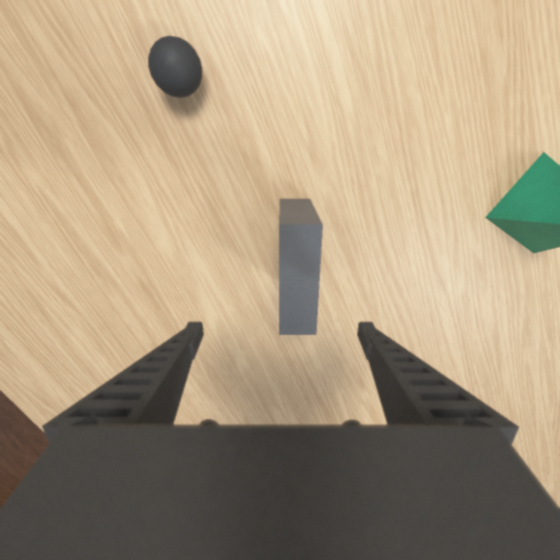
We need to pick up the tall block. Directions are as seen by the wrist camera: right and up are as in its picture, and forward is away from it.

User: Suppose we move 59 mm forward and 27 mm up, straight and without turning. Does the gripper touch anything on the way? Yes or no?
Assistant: No

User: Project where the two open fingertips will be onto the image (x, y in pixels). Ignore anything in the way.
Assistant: [225, 275] and [335, 275]

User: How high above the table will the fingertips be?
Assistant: 46 mm

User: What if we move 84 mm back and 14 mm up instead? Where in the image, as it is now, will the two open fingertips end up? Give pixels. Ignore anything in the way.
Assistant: [108, 323] and [453, 323]

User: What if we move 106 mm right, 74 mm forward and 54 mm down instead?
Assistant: [377, 388] and [480, 388]

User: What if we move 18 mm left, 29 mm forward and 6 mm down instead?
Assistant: [184, 331] and [314, 331]

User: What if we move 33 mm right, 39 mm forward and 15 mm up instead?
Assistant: [274, 293] and [396, 293]

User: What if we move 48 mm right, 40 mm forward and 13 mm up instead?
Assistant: [297, 296] and [419, 296]

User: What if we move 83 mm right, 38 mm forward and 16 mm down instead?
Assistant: [356, 345] and [479, 346]

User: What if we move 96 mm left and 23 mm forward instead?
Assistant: [40, 322] and [173, 322]

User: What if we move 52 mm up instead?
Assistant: [203, 221] and [357, 221]
